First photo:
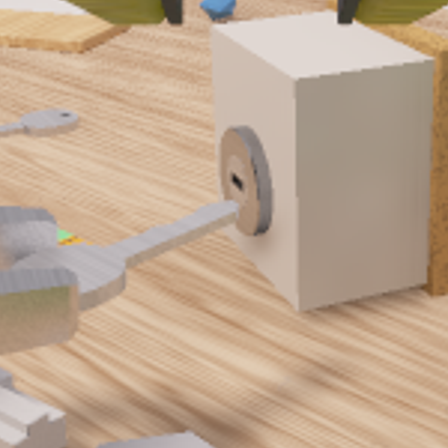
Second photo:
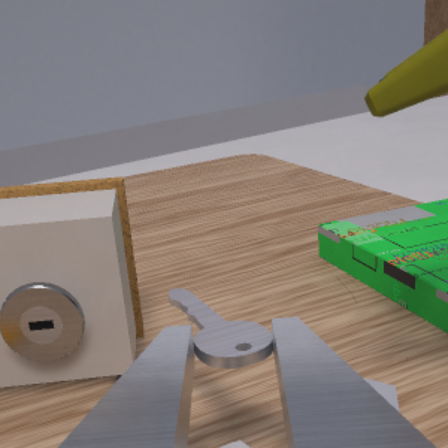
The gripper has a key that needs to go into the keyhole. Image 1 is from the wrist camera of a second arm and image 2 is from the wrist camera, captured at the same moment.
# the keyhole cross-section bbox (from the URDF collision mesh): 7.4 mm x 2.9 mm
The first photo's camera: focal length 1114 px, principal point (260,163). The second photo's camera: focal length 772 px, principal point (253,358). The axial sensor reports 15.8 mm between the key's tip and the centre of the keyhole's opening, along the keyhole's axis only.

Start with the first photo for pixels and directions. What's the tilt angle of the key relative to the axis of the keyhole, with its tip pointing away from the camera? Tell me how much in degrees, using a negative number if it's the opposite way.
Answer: 19

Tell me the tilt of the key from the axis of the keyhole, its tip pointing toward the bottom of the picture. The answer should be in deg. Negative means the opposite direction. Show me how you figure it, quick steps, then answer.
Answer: Tip at (235,207)
30 mm back along its center line: (104,262)
If it were straight, that would be at (77,235)
The difference has a component of 29.5 px toward the bottom of the picture
At about 5.77 px/mm, that's 29.5 / 5.77 = 5.1 mm
Its rear end leans asin(5.1 / 30) = 10° that way, so its tip points toward the top of the picture
So: -10

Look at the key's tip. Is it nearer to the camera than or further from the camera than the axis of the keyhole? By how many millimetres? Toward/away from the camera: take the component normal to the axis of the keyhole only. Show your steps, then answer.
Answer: The first photo: tip at (235,207), keyhole at (237,182)
The second photo: tip at (173,292), keyhole at (41,325)
Let g be the gap along the axis, d the offset away from the first photo's camera, and s the offset downward in the first photo
s ≈ 5.0 mm
In the first photo it looks 1.2 mm out along the axis: 0.95 g + 0.32 d = 1.2
In the second photo it looks 31.8 mm across the axis (right is positive): -0.65 d + 0.76 s = 31.8
Solving: g = 15.8 mm, d = -43.1 mm
So: Nearer, 43.1 mm

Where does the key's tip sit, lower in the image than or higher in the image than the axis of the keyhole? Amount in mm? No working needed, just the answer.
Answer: Lower, 5.0 mm
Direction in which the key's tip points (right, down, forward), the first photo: [0.72, -0.29, 0.63]
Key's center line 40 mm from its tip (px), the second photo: (237,347)
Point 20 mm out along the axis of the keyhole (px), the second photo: (32,354)
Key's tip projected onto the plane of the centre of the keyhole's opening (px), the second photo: (172,273)
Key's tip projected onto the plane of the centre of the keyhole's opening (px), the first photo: (312,193)

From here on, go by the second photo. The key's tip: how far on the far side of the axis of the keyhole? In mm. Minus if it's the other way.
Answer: -23.3

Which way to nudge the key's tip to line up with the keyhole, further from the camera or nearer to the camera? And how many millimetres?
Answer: Further, 23.3 mm
